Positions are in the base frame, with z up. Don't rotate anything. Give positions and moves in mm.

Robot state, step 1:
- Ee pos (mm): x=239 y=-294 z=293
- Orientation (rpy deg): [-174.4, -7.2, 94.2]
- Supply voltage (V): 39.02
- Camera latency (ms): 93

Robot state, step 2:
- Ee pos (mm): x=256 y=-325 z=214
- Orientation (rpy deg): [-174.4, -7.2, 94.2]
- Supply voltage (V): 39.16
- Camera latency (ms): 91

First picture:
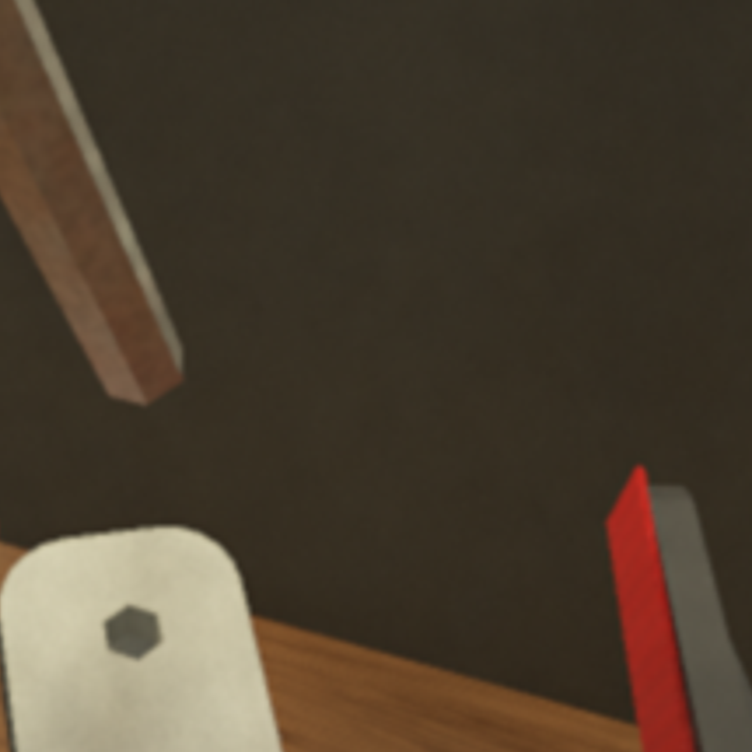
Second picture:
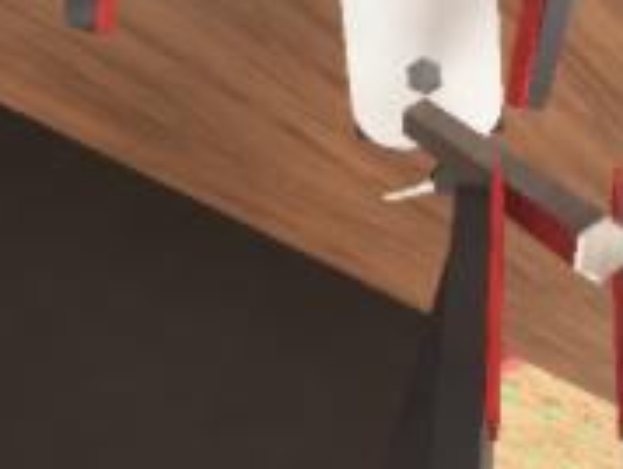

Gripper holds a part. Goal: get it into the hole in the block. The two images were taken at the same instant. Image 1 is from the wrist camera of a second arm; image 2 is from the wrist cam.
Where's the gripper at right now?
x=256 y=-325 z=214

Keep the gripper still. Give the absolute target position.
x=256 y=-325 z=214

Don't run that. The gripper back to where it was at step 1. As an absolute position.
x=239 y=-294 z=293
